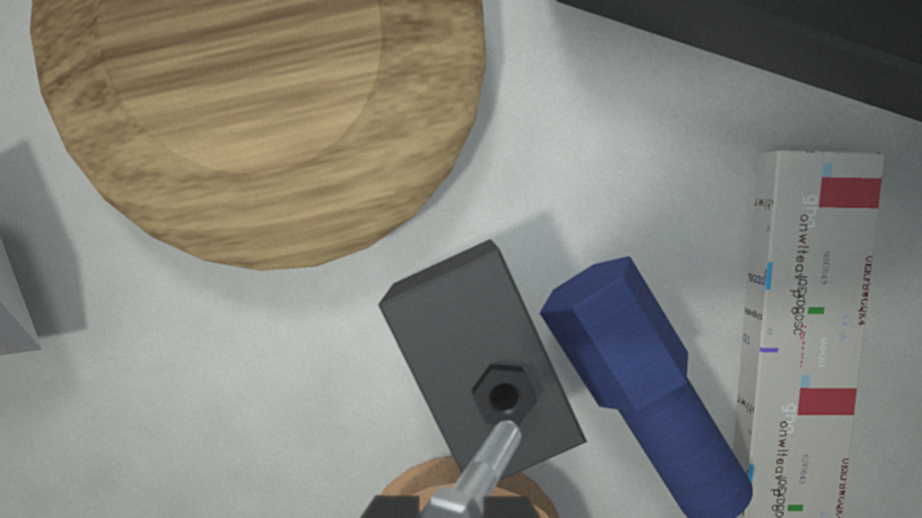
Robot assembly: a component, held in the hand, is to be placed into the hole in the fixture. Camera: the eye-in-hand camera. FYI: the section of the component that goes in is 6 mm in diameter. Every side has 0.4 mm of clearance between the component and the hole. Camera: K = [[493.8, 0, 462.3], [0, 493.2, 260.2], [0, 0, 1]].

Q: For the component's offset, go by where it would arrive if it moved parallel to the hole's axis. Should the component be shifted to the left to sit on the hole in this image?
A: No
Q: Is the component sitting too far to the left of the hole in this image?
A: Yes
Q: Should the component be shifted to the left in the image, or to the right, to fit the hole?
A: It should be shifted to the right.
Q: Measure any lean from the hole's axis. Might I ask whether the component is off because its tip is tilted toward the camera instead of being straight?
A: No
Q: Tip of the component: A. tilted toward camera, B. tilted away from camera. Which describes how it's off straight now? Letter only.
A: B
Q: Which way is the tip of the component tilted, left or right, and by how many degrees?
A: Right, 21 degrees
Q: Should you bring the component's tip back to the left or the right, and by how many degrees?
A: The left, 21°
